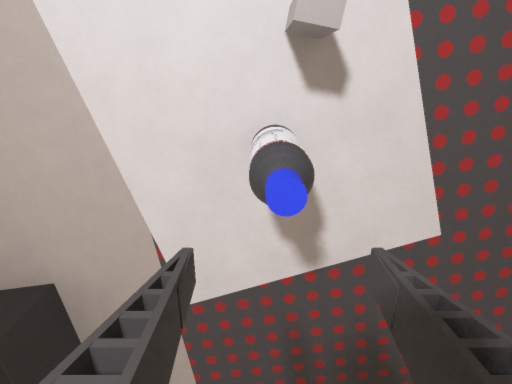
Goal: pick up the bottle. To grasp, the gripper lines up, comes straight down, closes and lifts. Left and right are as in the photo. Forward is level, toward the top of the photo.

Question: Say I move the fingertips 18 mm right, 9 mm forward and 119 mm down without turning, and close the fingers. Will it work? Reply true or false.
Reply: false

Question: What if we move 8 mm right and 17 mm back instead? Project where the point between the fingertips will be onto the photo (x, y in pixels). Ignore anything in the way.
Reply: (299, 301)

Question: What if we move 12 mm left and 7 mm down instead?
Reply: (251, 254)
